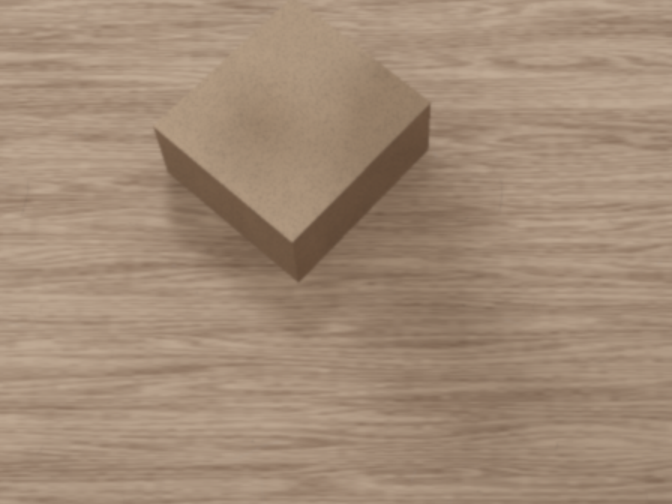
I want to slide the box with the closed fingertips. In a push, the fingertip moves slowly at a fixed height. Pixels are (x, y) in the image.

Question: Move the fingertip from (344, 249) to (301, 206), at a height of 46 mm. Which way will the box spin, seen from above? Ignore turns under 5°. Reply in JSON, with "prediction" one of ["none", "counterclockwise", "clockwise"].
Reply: {"prediction": "clockwise"}
